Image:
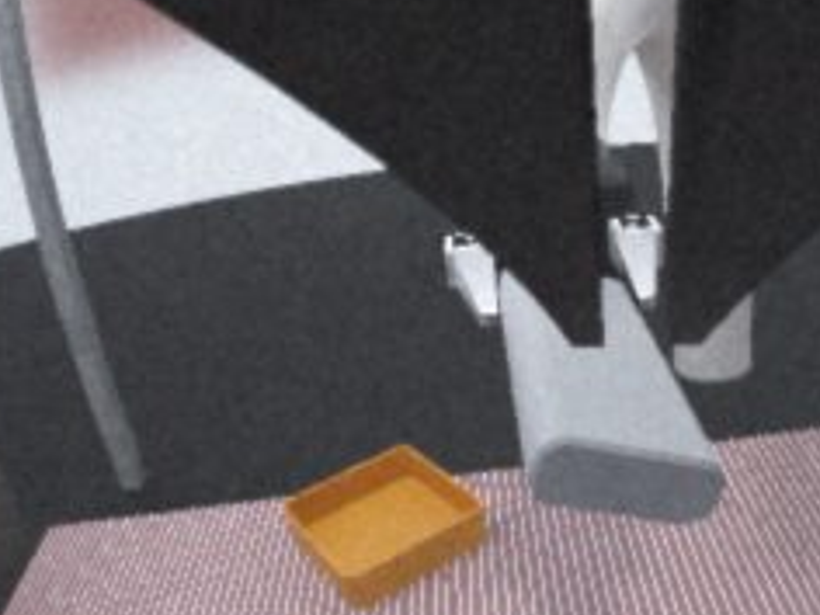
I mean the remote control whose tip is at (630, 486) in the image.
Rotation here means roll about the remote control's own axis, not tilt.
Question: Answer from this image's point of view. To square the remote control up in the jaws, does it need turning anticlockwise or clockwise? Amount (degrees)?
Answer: anticlockwise, 20°
